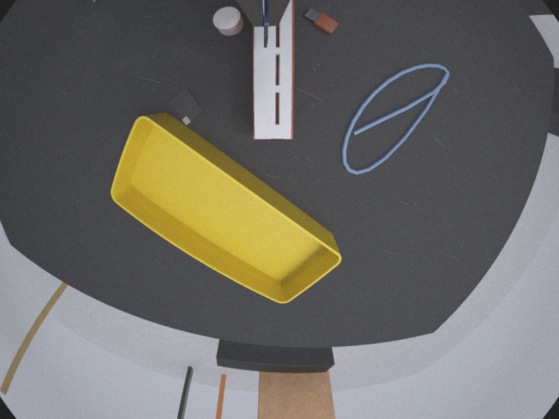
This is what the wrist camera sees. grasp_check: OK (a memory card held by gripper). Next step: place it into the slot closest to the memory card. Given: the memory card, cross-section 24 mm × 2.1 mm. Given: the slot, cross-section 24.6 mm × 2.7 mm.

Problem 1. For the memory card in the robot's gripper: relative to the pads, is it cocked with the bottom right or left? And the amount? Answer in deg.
Left, 4°
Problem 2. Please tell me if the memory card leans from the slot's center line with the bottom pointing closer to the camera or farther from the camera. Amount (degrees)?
Farther, 8°
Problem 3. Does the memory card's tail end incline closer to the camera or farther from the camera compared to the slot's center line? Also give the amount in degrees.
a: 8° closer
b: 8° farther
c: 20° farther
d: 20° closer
a
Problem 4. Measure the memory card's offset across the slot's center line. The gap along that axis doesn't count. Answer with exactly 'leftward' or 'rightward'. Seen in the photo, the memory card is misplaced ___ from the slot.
leftward
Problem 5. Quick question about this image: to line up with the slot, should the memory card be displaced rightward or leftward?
It should be displaced rightward.
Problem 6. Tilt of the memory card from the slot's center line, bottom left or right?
Left
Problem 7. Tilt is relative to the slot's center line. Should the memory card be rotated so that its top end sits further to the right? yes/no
no
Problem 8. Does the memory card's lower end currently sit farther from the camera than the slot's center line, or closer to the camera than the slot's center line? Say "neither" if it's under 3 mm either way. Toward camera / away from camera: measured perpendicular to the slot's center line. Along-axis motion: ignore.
Closer
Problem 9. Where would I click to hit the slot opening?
[277, 32]
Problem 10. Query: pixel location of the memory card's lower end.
[265, 31]
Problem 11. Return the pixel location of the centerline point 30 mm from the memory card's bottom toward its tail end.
[266, 20]
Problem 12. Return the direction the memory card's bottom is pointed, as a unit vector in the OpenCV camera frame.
[-0.07, -0.59, 0.81]
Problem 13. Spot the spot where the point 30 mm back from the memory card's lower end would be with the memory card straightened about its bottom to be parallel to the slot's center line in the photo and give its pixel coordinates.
[262, 13]
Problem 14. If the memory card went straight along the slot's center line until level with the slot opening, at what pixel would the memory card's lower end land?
[266, 38]
